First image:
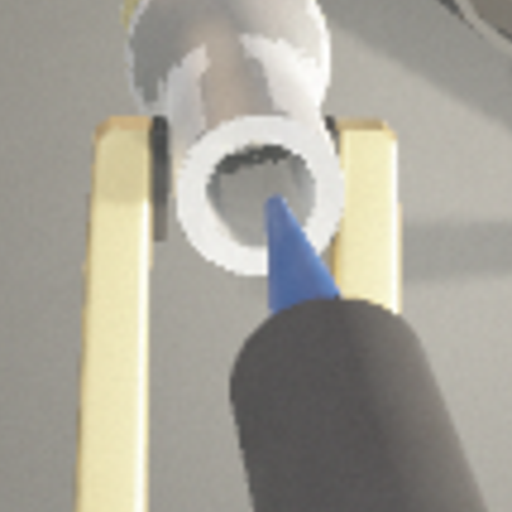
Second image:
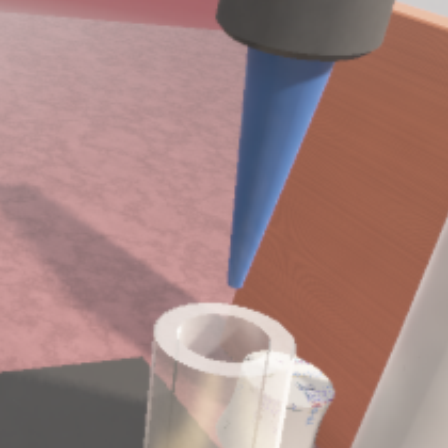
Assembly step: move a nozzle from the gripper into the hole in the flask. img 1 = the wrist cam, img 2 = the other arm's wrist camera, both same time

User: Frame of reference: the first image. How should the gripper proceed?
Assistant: Tilt the nozzle's back end 8.1° to the near side, pivoting on its tip. Shift the nozzle 1.3 mm left and 1.4 mm to the far side. Then push it straight in.
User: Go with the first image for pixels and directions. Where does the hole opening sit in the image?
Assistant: [260, 196]
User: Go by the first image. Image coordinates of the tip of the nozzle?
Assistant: [275, 203]
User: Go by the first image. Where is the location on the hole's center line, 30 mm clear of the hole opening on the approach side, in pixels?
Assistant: [286, 303]
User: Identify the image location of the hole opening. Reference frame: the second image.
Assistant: [223, 337]
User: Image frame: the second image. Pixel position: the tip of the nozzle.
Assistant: [234, 284]
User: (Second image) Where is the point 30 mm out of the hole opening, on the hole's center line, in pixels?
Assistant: [252, 118]
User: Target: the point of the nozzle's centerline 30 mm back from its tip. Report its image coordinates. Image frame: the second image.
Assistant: [288, 65]
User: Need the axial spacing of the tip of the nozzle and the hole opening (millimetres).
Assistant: 7.1 mm
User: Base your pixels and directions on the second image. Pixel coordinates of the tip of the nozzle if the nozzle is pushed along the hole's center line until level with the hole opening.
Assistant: [228, 330]
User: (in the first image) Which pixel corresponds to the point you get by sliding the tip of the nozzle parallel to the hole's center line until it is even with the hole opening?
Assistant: [269, 181]
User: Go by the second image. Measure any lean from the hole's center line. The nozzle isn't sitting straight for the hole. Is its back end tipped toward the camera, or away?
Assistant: Toward
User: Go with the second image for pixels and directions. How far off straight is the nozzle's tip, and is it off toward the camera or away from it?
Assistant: 6.5°, away from the camera
